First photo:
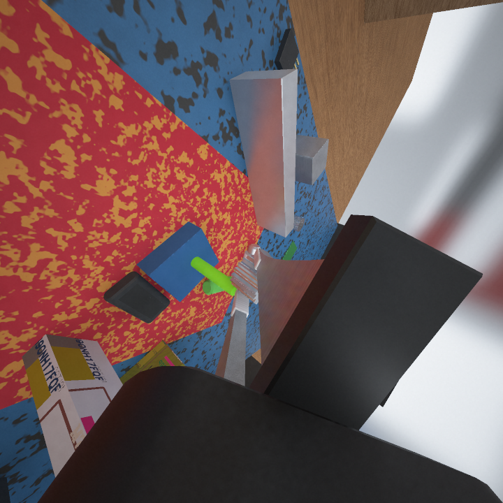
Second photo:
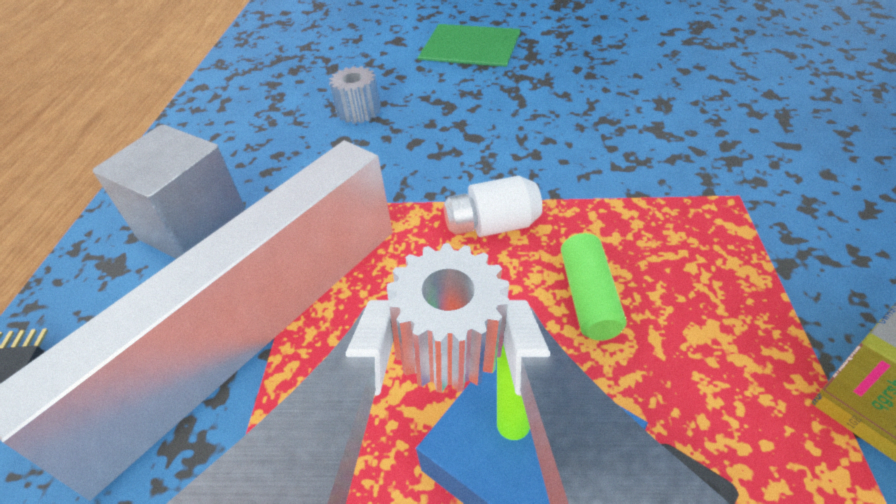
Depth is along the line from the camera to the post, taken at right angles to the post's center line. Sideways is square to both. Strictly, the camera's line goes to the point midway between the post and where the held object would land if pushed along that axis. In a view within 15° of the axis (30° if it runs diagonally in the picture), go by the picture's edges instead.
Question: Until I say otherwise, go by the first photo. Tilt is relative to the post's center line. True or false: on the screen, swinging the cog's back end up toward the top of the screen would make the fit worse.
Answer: False
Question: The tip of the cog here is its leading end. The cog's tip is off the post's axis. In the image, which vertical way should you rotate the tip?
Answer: Down
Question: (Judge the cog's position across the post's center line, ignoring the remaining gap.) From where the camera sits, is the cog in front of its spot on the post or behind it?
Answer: in front
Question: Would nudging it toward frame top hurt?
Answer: Yes
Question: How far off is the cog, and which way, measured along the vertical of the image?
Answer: 16 mm toward the top
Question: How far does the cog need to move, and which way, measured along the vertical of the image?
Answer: 16 mm toward the bottom
